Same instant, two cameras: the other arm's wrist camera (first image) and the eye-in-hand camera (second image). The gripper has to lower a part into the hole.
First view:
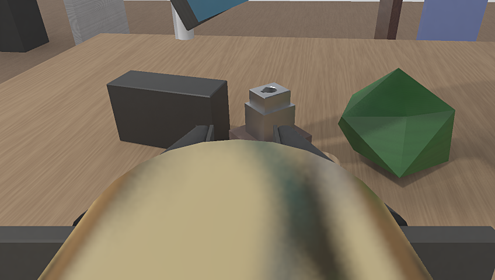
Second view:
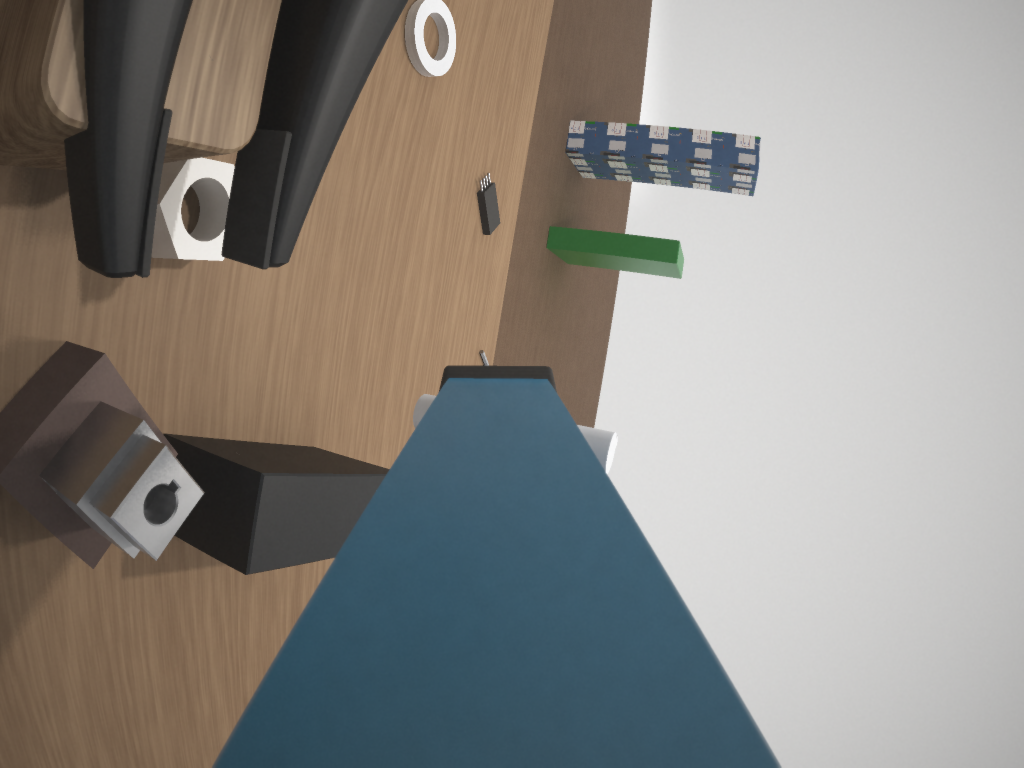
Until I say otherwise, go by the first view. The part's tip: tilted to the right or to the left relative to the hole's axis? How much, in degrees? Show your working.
Tip at [186, 37]
10 mm back along its center line: [183, 15]
If it were straight, that would be at [183, 15]
The difference has a component of 0.0 px to the left
At about 2.25 px/mm, that's 0.0 / 2.25 = 0.0 mm
Its back end leans asin(0.0 / 10) = 0° that way
=> 0°
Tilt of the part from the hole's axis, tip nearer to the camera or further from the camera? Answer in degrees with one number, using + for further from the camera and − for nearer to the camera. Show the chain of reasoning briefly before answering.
Tip at [186, 37]
10 mm back along its center line: [183, 15]
If it were straight, that would be at [183, 15]
The difference has a component of 0.0 px further from the camera
At about 0.54 px/mm, that's 0.0 / 0.54 = 0.0 mm
Its back end leans asin(0.0 / 10) = 0° that way
=> 0
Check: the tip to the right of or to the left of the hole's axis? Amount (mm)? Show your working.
Tip at [186, 37], hole at [269, 89]
Gap along the axis ≈ 33.5 mm
Pushed straight in, it lands at [193, 103]
Its miss has a component of 76.4 px to the left
Scale that way ≈ 1.9 px/mm
Offset = 76.4 / 1.9 = 40.2 mm
=> 40.2 mm left
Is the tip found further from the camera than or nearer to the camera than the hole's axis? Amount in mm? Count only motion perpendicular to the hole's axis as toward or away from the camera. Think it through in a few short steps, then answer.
The first view: tip at [186, 37], hole at [269, 89]
The second view: tip at [422, 412], hole at [161, 505]
Let g be the gap along the axis, d the offset away from the first view's camera, and s the offset to the right in the first view
s ≈ -40.1 mm
In the first view it looks 23.9 mm out along the axis: 0.92 g + 0.39 d + 0.04 s = 23.9
In the second view it looks -37.9 mm across the axis (down is positive): 0.7 d + 0.72 s = -37.9
Solving: g = 33.2 mm, d = -12.9 mm
=> 12.9 mm nearer
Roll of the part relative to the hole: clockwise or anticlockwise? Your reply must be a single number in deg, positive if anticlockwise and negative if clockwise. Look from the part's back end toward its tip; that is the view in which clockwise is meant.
-22
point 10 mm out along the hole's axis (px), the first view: [269, 72]
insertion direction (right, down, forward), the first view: [0.03, 0.86, 0.52]
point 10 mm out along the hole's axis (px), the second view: [193, 522]
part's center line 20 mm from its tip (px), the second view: [518, 433]
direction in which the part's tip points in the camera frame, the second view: [-0.93, -0.17, 0.33]
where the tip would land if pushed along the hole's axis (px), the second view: [295, 382]
